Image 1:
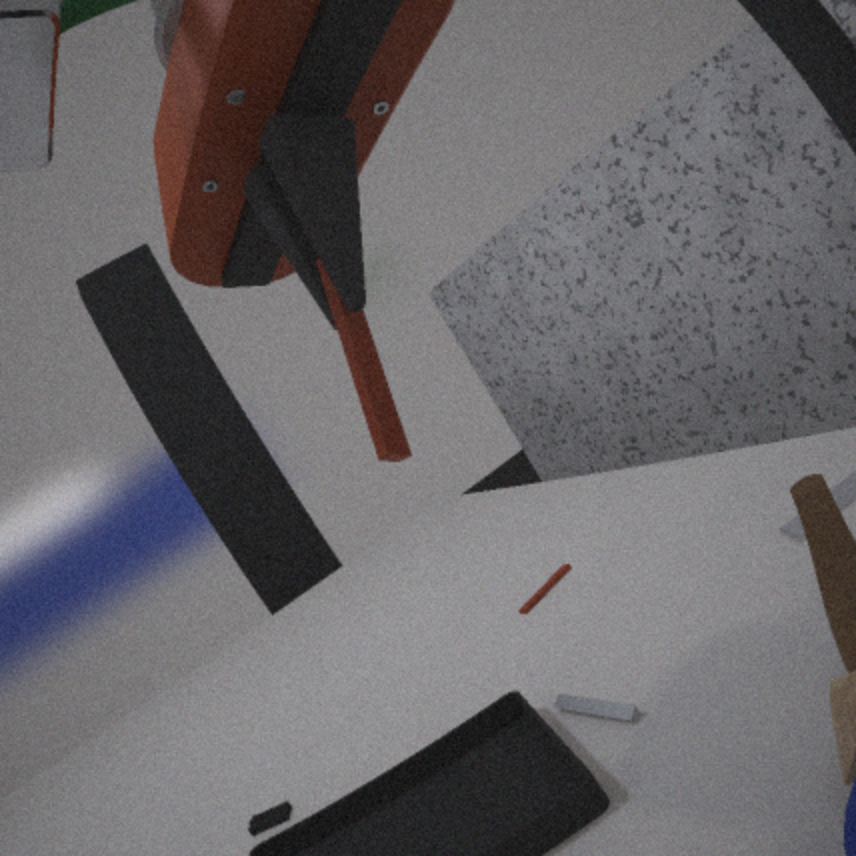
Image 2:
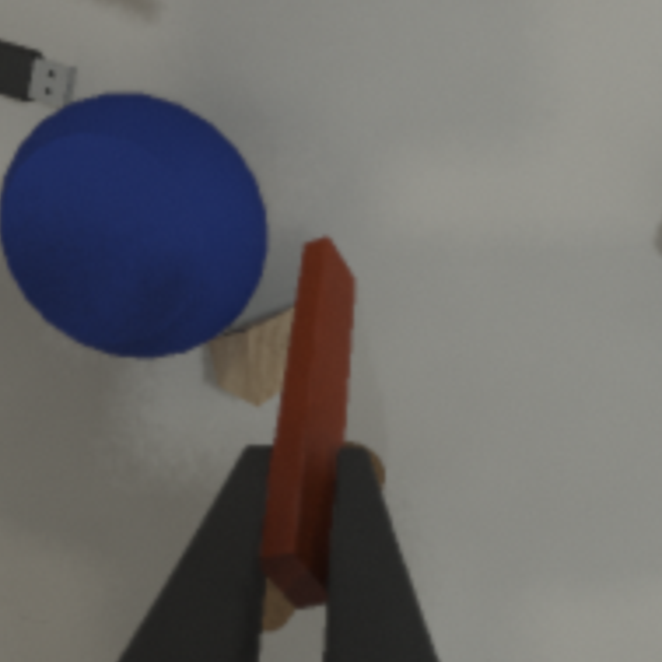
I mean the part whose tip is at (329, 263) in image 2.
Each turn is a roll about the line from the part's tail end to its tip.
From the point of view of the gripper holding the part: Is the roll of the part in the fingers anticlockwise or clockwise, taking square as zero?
Anticlockwise
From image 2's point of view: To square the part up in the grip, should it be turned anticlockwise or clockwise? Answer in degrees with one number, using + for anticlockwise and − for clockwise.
-25.0
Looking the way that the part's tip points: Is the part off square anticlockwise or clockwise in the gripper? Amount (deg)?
Anticlockwise, 25.0 degrees
